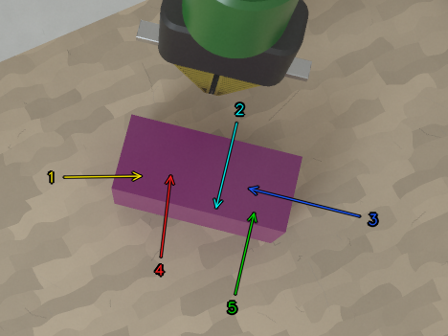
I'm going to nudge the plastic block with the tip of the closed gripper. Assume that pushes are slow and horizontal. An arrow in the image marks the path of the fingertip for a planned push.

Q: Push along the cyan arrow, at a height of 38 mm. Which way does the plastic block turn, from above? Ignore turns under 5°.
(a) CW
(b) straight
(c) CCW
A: a
